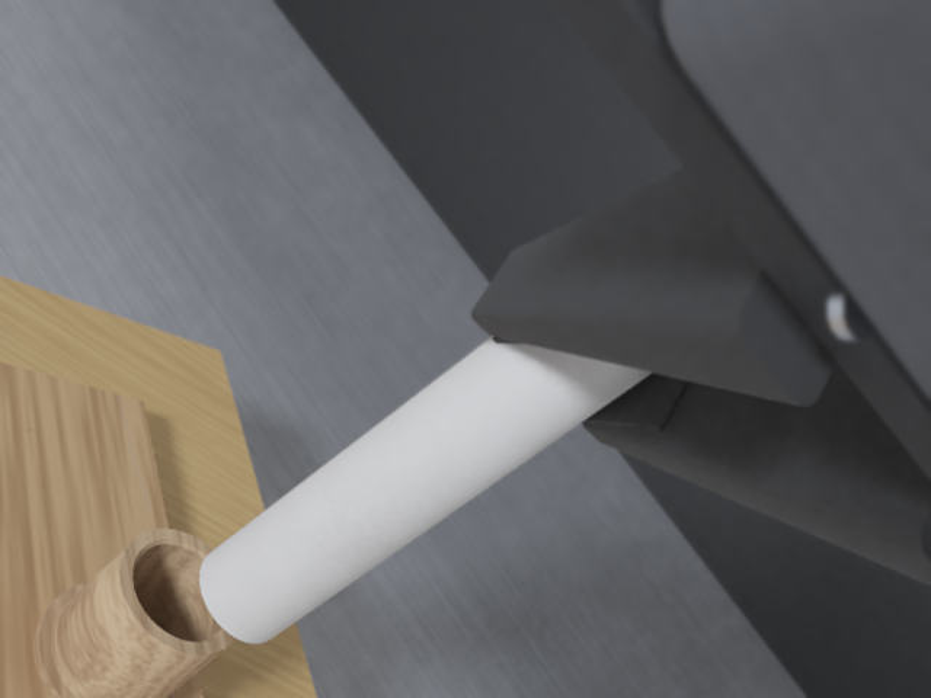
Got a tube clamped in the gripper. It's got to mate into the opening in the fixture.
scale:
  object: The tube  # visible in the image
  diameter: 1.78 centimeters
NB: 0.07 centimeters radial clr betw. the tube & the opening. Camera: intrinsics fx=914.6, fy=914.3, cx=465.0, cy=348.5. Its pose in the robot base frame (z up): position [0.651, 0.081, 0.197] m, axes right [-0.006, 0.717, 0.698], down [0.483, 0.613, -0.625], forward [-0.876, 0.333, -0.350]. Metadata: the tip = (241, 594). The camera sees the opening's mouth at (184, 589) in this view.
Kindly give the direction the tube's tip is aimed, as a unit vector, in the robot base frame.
[0.00, -0.08, -1.00]

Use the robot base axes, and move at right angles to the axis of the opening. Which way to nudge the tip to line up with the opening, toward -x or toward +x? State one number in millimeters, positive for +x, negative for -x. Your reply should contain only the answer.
-3.7

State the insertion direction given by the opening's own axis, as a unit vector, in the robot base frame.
[0.00, 0.00, -1.00]

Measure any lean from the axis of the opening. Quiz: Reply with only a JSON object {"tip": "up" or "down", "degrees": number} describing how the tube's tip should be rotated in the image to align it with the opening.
{"tip": "down", "degrees": 4.0}

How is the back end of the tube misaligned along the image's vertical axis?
Tilted down

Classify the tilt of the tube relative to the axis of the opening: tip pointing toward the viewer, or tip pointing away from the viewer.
toward

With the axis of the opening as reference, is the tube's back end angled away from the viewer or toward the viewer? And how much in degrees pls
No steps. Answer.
1.9° away

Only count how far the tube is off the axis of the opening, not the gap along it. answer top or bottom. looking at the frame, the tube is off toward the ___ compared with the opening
bottom

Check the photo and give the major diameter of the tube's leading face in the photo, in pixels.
105

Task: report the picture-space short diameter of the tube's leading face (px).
68

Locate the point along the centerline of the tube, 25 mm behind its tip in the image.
(346, 518)

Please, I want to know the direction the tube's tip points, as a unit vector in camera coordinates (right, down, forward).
[-0.75, 0.58, 0.32]

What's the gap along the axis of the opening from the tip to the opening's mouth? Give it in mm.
9.4 mm

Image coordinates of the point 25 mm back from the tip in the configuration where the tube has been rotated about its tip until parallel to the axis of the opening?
(337, 511)

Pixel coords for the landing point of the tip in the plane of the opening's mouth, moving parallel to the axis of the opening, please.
(208, 623)
